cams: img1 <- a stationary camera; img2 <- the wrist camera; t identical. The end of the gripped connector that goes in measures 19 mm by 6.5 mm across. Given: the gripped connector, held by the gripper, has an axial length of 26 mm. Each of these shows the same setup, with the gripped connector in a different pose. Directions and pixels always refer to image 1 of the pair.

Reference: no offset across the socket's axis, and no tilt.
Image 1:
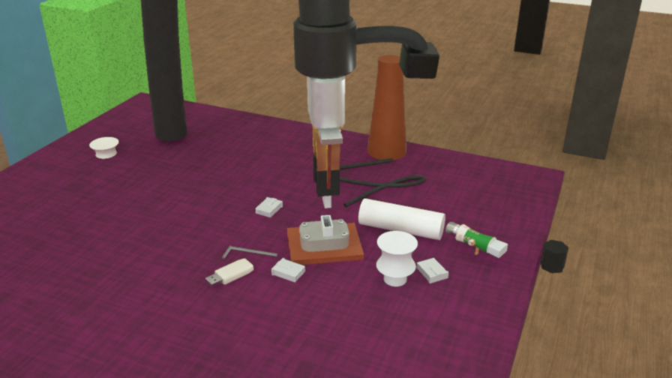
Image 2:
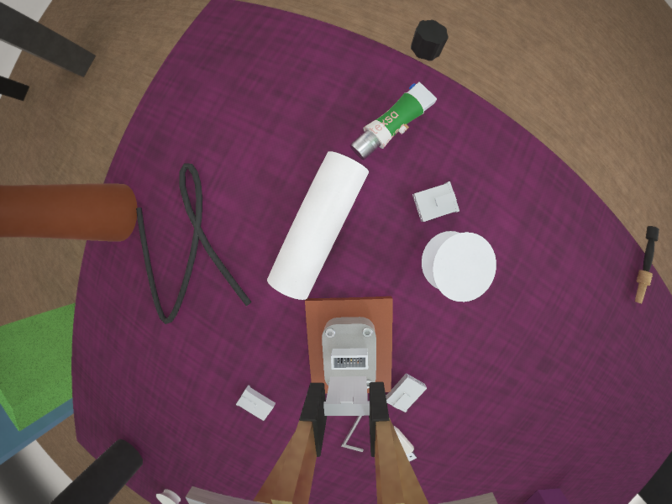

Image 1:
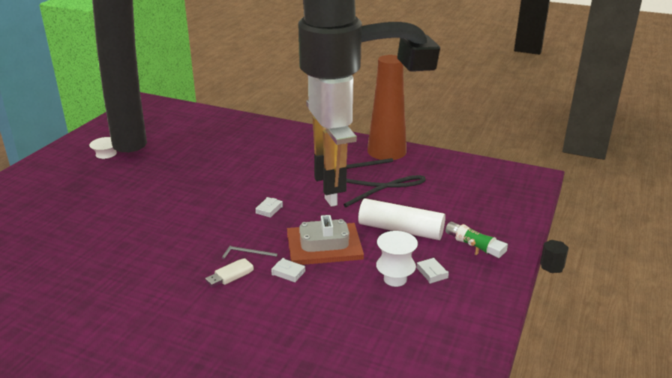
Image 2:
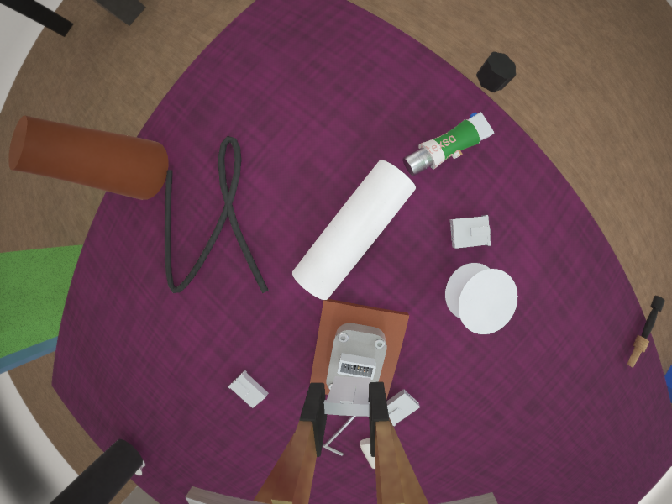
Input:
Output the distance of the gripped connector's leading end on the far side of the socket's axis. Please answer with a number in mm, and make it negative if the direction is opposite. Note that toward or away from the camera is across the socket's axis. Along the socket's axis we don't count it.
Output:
+2
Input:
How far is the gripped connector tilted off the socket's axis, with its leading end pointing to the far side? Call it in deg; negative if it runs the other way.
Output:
-4
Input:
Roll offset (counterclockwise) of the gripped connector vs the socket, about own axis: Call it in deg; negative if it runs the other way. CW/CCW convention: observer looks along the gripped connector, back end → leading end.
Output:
+12
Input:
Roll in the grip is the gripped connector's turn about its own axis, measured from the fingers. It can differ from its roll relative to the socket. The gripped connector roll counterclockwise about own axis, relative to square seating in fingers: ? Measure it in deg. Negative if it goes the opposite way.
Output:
0

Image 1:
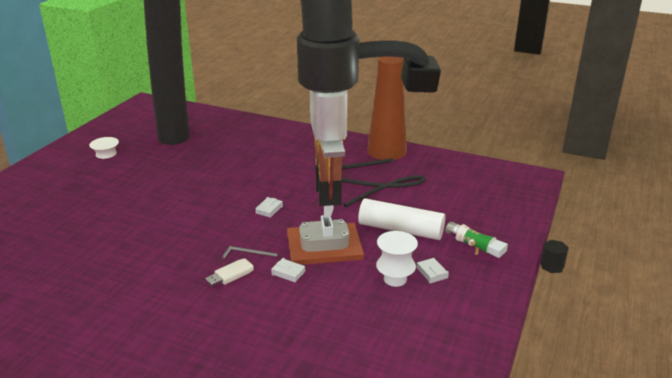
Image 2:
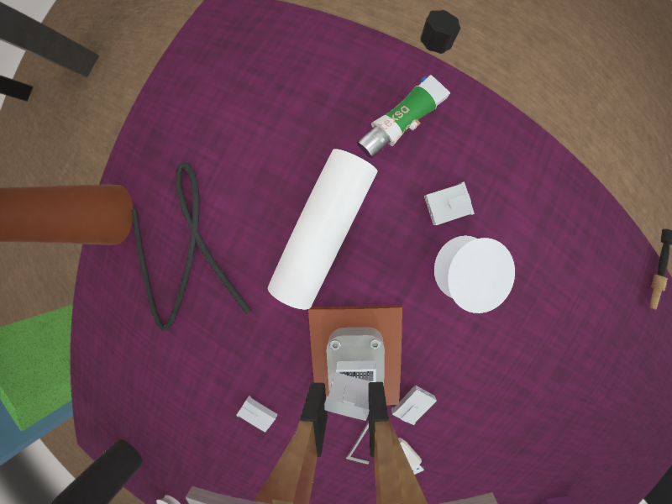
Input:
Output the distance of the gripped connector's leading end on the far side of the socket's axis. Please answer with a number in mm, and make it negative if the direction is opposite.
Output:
+3
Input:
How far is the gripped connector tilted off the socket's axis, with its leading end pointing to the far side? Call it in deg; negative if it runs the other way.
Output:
-2
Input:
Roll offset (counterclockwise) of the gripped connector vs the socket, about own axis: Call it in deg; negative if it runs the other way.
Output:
-17
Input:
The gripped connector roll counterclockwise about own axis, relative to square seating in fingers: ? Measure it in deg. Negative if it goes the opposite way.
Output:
-17

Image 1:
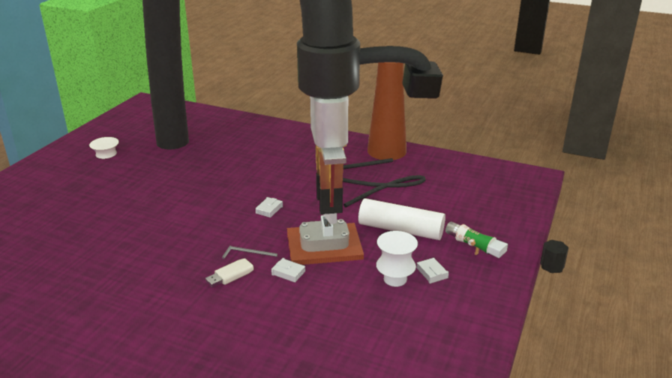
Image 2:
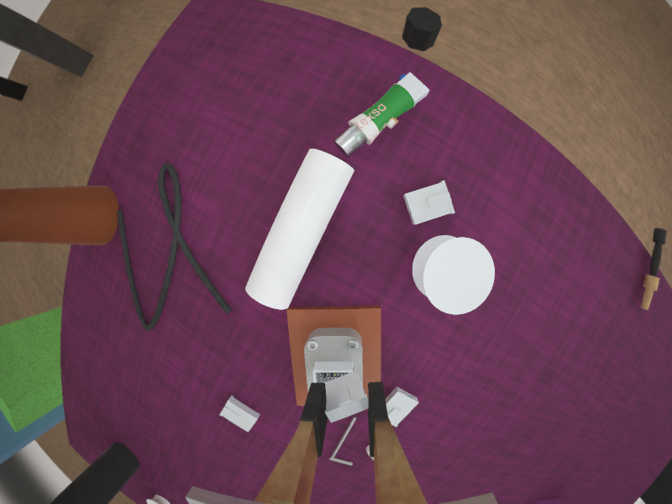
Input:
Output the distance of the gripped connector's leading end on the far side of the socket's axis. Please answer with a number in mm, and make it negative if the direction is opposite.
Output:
-5
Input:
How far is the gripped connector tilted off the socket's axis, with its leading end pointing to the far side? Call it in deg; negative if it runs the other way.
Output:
+10
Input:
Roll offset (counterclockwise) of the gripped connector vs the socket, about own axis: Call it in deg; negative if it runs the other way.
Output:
+20
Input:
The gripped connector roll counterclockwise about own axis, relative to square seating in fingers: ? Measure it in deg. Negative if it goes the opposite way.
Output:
+20

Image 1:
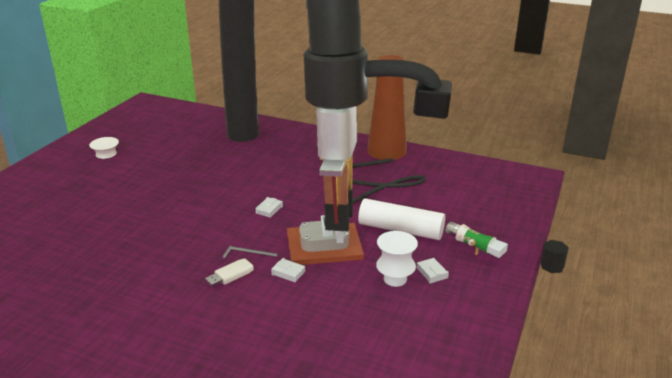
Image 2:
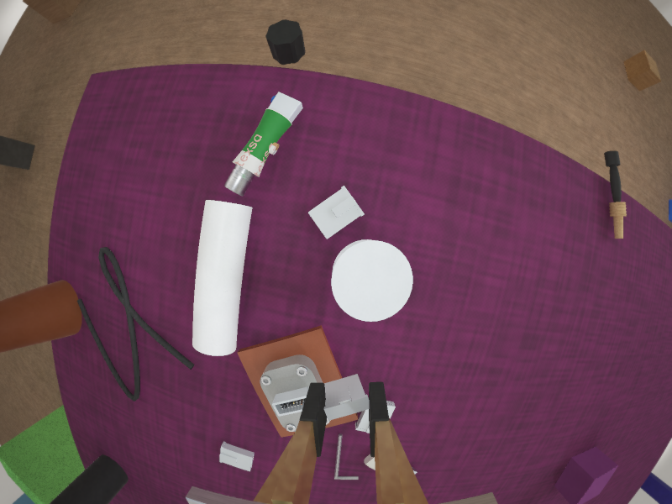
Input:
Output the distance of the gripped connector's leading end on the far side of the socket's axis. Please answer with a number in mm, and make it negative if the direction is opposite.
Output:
-31
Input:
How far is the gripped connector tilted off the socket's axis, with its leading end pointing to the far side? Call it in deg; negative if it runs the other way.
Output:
+5
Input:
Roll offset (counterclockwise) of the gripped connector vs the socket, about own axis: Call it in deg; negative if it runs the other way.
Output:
-3
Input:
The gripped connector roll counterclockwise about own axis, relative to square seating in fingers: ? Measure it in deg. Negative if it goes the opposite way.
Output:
+14
